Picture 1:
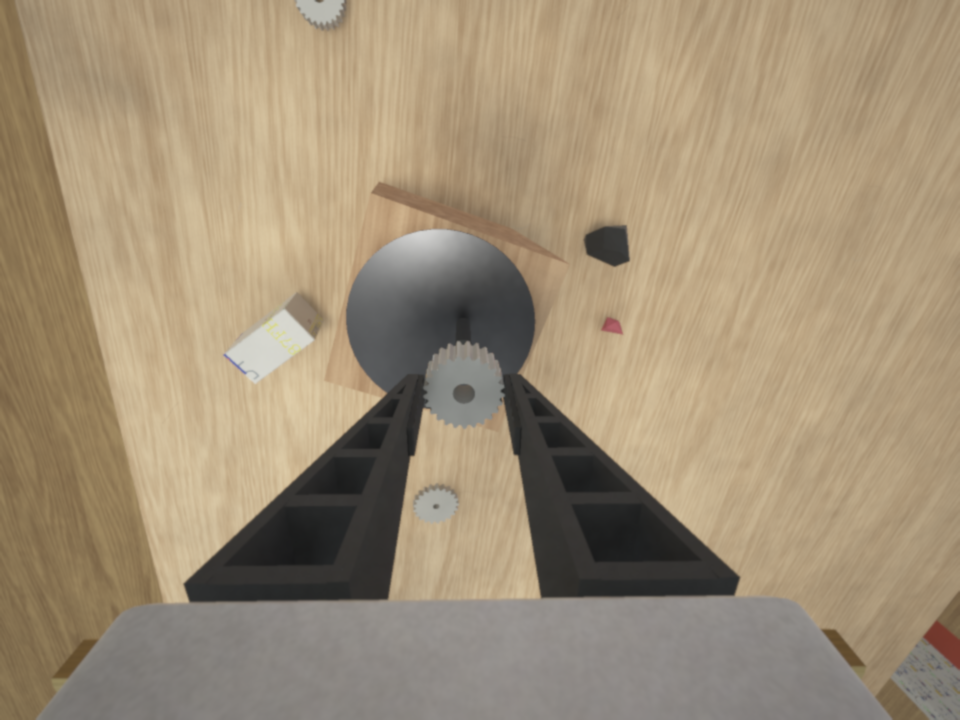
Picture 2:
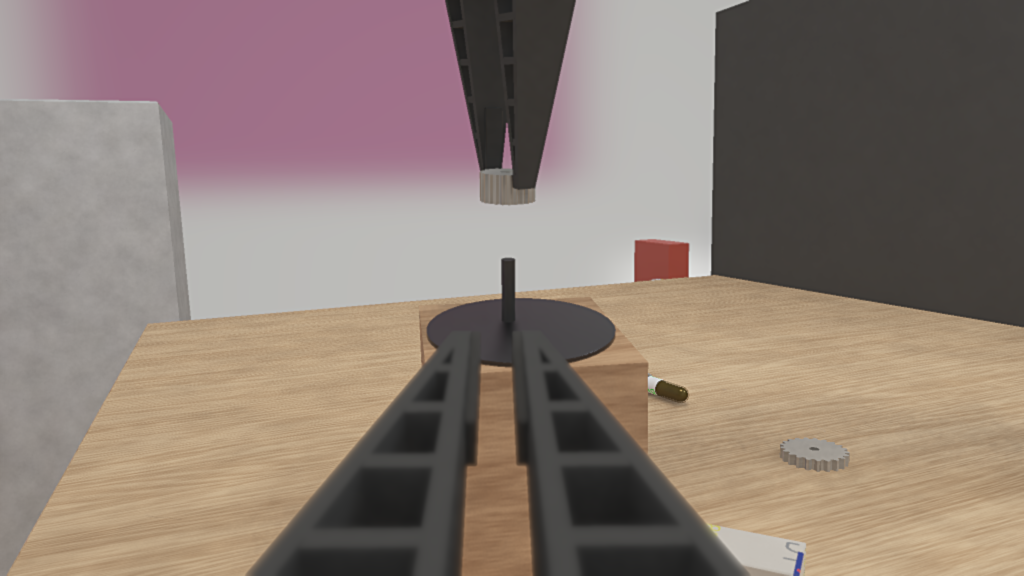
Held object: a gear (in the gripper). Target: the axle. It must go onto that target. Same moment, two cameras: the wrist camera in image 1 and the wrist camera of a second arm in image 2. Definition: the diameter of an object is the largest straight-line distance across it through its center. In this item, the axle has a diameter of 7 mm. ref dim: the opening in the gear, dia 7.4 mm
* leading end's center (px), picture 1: (463, 376)
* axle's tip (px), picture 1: (463, 347)
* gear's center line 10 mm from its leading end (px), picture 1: (463, 388)
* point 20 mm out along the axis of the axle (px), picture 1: (463, 366)
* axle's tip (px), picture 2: (508, 259)
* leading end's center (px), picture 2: (507, 200)
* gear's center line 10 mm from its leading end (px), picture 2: (507, 179)
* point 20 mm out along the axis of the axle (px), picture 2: (508, 219)
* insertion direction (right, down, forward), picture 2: [0.00, 0.96, 0.30]
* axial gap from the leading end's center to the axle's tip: 29.0 mm
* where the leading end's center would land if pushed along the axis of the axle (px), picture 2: (507, 259)
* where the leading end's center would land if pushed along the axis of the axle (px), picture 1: (463, 347)
